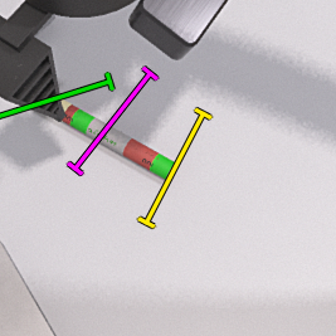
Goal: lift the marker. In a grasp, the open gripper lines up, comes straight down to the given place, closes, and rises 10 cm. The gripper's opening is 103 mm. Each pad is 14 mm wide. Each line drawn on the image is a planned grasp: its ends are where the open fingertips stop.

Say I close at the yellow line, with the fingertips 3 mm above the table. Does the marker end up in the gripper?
Yes
